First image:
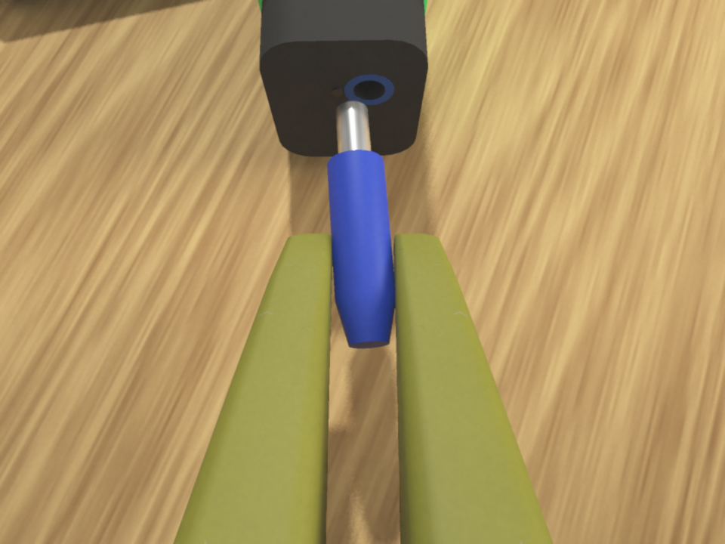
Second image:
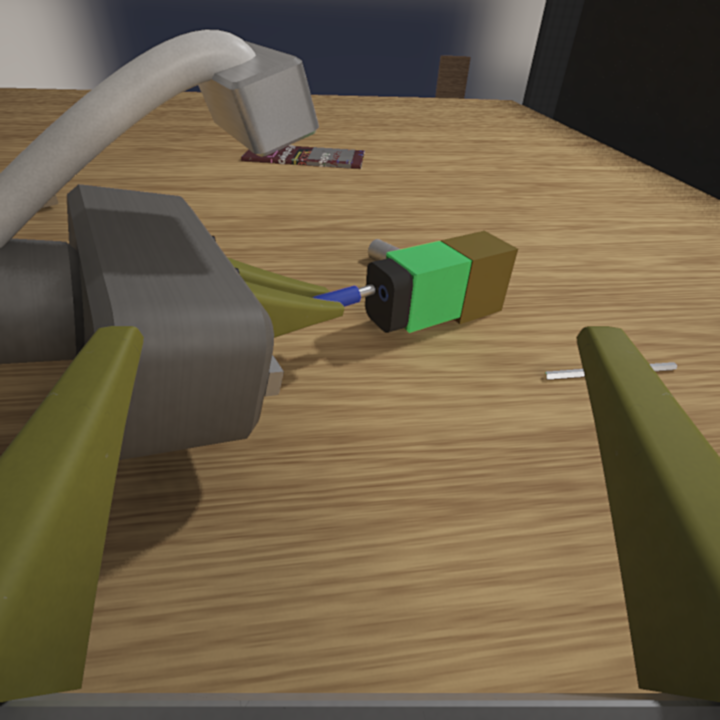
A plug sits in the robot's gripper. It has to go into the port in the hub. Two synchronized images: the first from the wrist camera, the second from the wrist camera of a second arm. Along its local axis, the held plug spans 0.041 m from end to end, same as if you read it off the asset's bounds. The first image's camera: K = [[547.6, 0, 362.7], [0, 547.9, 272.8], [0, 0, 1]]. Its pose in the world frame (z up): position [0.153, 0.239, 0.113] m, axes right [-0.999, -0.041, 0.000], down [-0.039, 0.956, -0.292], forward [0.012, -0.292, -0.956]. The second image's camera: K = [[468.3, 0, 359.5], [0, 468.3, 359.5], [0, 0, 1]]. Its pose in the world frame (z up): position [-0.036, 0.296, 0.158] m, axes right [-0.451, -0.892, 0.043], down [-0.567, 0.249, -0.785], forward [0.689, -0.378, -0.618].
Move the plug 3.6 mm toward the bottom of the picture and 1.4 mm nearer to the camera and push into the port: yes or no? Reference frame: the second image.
No. Swing the plug's rear end 3° further from the camera, pivoting on its tip. Then make that move, and slide it straight in.
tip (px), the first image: (351, 106)
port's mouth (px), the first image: (369, 90)
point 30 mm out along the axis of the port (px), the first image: (373, 250)
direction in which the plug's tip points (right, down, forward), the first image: [-0.07, -0.95, 0.29]
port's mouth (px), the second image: (383, 293)
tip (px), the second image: (373, 289)
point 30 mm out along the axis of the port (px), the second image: (334, 306)
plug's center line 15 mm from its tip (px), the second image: (349, 295)
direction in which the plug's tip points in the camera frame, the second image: [0.84, -0.31, 0.45]
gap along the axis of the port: 4.7 mm
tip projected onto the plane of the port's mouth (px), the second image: (380, 287)
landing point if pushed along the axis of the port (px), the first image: (350, 83)
